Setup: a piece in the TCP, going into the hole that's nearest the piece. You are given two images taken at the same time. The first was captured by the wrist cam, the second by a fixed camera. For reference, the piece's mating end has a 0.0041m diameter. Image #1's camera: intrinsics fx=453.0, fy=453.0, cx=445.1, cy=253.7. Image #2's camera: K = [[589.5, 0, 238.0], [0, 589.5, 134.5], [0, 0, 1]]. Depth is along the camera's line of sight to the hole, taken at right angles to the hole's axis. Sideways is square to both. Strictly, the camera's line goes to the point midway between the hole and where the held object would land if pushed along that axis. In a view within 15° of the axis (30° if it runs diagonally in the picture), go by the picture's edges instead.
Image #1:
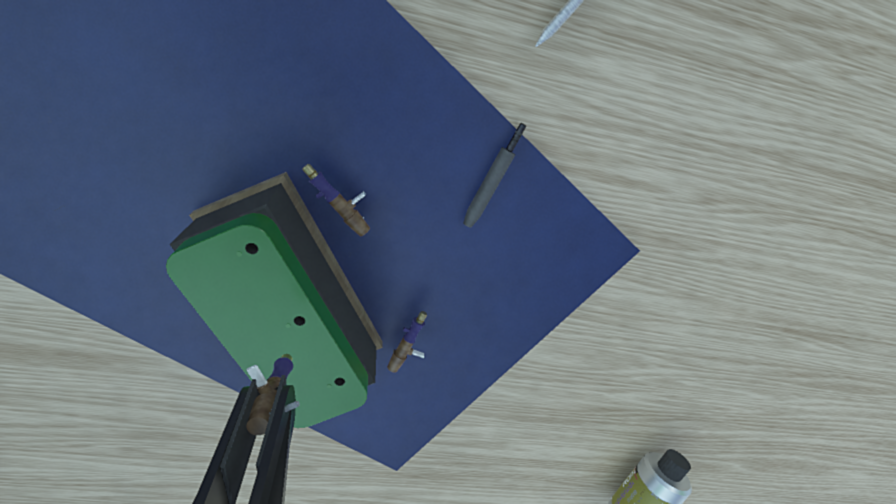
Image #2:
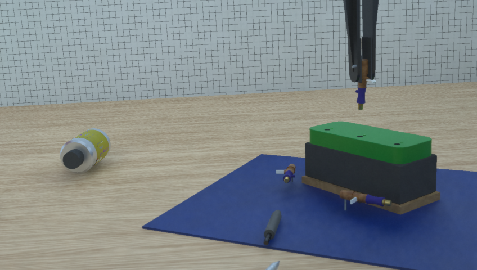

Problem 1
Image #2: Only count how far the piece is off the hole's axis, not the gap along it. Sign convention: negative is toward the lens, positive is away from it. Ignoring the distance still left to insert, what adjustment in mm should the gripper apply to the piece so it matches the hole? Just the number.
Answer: -2.2
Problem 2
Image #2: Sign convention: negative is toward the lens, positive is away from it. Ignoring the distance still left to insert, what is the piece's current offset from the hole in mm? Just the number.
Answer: 2.2
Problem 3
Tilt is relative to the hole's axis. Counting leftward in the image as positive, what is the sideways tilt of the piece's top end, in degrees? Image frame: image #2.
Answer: -4.0°
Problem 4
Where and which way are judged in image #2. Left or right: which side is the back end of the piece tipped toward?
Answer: Right
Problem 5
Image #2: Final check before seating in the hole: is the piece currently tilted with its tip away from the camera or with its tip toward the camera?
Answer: It is tilted with its tip 8.3° away from the camera.
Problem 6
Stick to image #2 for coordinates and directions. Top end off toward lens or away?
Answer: toward
